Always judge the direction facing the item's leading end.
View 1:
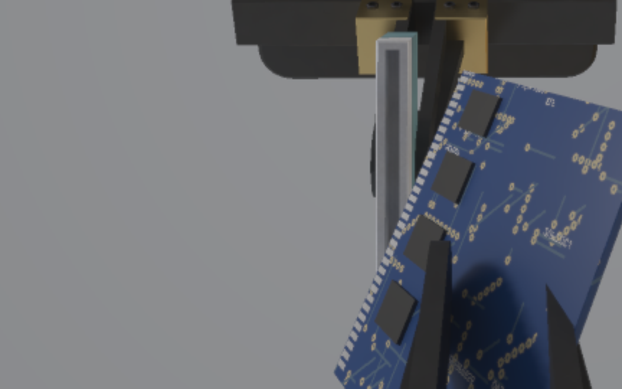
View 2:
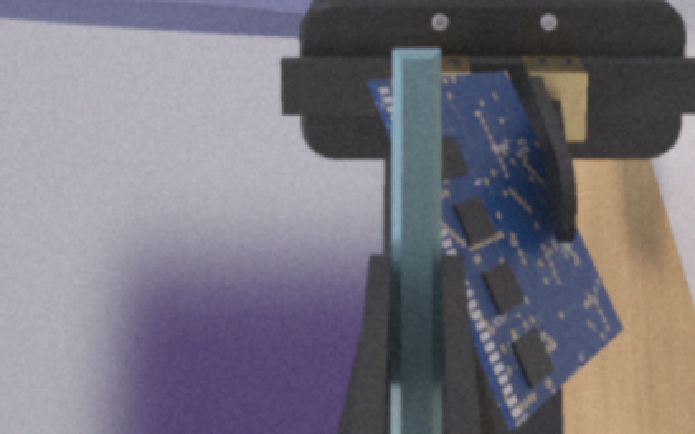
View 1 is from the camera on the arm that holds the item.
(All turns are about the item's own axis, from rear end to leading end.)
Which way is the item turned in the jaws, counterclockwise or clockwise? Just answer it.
counterclockwise
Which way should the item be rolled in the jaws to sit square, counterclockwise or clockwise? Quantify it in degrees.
clockwise, 26°
